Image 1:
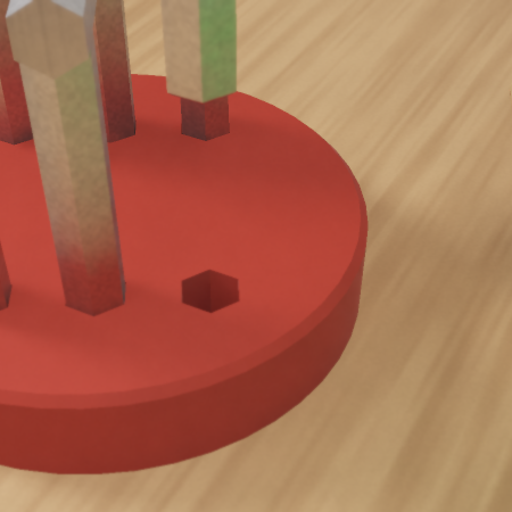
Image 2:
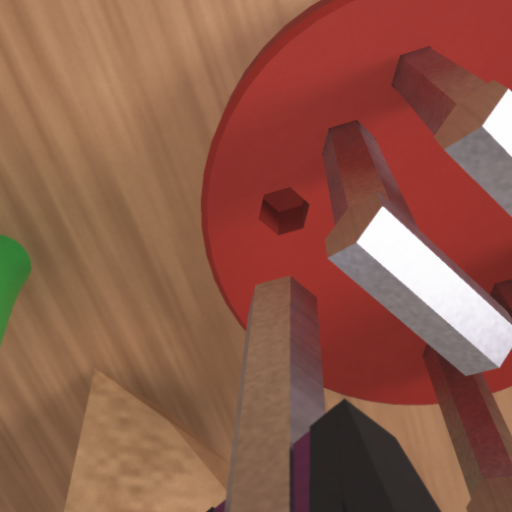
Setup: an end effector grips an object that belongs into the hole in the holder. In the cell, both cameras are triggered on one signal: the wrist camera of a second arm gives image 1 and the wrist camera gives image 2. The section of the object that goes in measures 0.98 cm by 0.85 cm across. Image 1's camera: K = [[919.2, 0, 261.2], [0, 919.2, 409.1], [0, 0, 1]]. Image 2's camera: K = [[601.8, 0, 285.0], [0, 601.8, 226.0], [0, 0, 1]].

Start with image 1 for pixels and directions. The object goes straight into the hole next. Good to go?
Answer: Yes. It's lined up and straight, so push it straight in.
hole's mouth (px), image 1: [210, 290]
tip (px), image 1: [202, 85]
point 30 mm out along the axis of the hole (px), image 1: [203, 110]
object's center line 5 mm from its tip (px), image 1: [200, 47]
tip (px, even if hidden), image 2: [282, 304]
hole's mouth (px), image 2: [283, 211]
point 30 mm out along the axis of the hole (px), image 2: [282, 291]
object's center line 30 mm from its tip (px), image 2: [277, 473]
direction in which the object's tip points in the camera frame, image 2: [0.01, -0.40, 0.92]
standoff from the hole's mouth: 33 mm
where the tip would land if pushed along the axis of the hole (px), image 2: [283, 211]
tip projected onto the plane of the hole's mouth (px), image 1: [209, 290]
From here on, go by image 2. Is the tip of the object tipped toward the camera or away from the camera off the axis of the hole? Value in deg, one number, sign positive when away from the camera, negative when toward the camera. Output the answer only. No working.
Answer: 0.2
